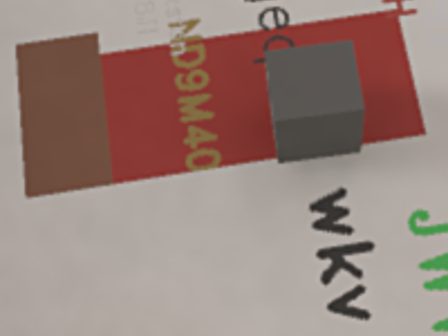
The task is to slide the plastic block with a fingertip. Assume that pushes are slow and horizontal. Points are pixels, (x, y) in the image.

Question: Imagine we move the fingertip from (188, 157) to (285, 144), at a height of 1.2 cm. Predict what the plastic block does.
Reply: It slides, and turns counterclockwise by about 10° (seen from above).
